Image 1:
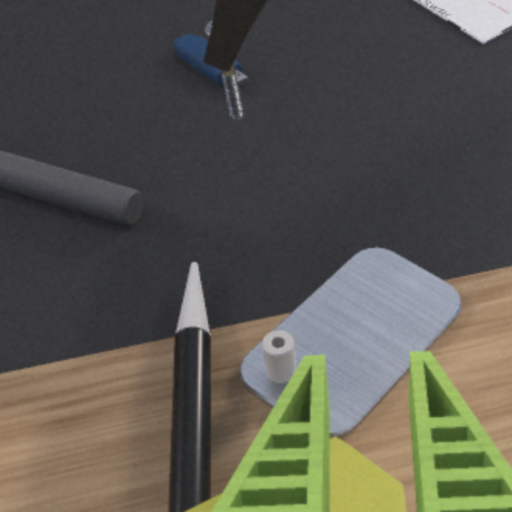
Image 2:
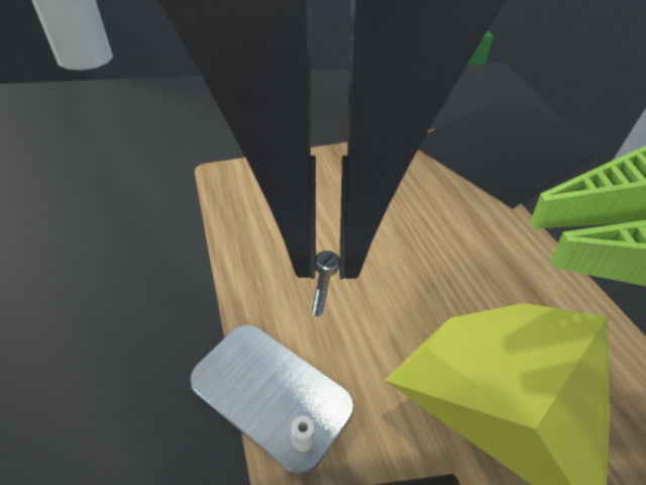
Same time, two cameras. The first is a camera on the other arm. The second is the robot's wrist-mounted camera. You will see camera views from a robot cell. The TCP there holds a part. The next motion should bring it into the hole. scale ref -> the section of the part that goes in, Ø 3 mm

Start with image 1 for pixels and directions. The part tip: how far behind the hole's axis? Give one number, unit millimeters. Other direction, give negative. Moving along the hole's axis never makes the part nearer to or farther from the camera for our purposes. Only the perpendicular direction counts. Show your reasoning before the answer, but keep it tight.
Image 1: tip at [237, 115], hole at [278, 342]
Image 2: tip at [317, 312], hole at [303, 427]
Let g be the gap along the axis, d the offset away from image 1's camera, and s the offset to the right in image 1
s ≈ -2.7 mm
In image 1 it looks 50.2 mm out along the axis: 0.61 g + 0.79 d + 0.01 s = 50.2
In image 2 it looks 3.6 mm across the axis (right is positive): -0.99 d - 0.17 s = 3.6
Solving: g = 86.4 mm, d = -3.2 mm
So: -3.2
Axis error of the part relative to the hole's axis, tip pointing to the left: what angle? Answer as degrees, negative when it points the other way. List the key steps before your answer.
Tip at [237, 115]
10 mm back along its center line: [229, 78]
If it were straight, that would be at [231, 75]
The difference has a component of 2.4 px to the left
At about 4.87 px/mm, that's 2.4 / 4.87 = 0.5 mm
Its top leans asin(0.5 / 10) = 3° that way, so its tip points to the right
So: -3
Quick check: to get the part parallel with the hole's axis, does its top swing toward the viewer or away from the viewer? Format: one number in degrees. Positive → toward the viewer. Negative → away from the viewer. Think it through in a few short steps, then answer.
If it were straight, the part would be seen about 53° from end-on
It's seen about 49° from end-on
Its top leans 53 - 49 = 4° toward the viewer, so its tip points away from the viewer
So: -4
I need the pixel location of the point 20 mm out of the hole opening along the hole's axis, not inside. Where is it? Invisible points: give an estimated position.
[272, 299]
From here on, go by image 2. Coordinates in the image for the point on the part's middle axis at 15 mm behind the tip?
[324, 278]
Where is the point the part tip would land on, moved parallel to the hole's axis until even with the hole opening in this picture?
[311, 432]
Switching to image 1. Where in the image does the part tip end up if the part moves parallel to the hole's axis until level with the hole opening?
[270, 351]
